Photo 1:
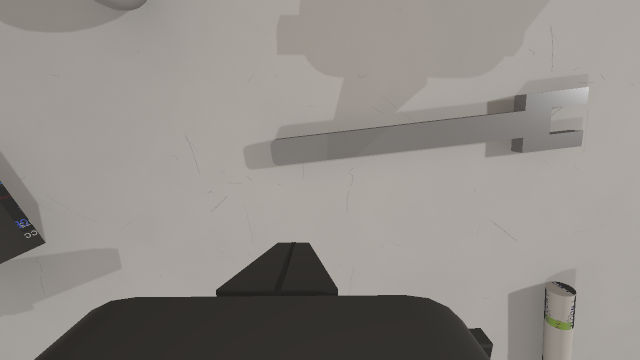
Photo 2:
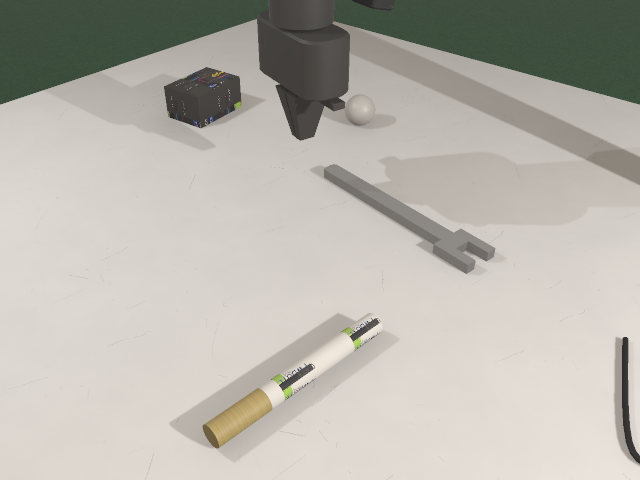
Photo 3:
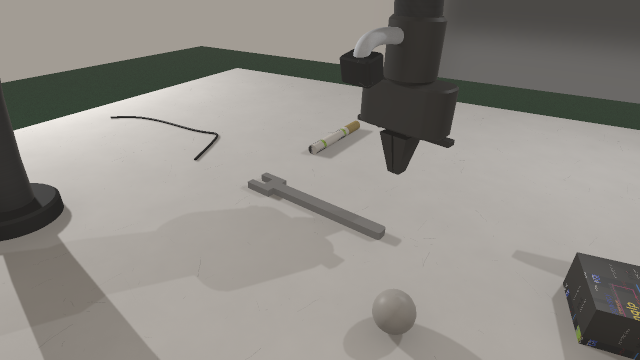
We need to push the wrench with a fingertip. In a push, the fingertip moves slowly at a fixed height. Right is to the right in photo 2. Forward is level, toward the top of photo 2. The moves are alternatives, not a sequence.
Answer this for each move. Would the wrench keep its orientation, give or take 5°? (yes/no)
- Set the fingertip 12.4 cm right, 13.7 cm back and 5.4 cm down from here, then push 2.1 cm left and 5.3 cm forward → yes
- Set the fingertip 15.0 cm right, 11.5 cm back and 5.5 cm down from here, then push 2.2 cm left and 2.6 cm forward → yes
